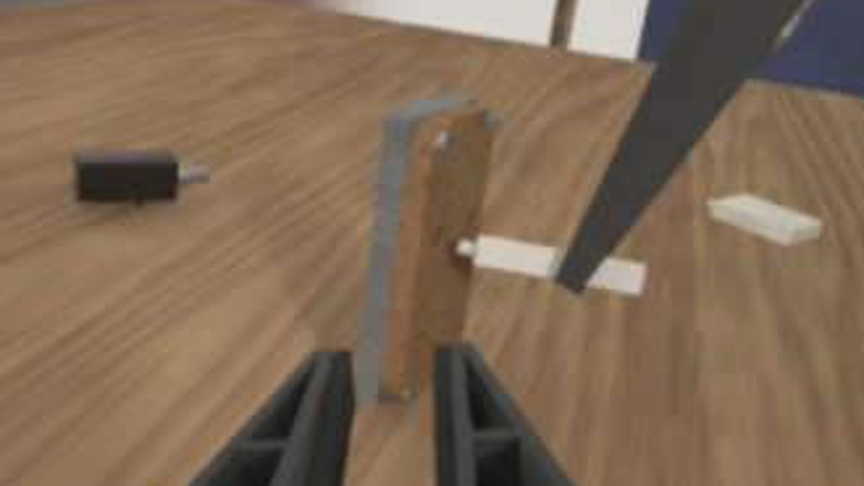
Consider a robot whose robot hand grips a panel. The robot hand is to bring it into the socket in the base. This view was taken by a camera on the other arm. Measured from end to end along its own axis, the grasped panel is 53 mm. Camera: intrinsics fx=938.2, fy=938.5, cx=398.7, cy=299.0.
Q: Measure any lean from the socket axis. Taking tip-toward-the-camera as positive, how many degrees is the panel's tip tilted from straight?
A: 13.6 degrees
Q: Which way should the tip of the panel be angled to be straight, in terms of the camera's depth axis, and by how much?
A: Away from the camera, 13.6°
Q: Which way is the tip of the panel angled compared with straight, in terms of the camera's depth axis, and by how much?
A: Toward the camera, 13.6°
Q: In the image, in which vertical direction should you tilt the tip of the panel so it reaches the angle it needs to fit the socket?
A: Up
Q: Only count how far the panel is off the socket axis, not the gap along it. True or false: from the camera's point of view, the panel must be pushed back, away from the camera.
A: False
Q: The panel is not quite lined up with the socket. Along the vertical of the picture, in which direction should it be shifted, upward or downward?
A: Upward
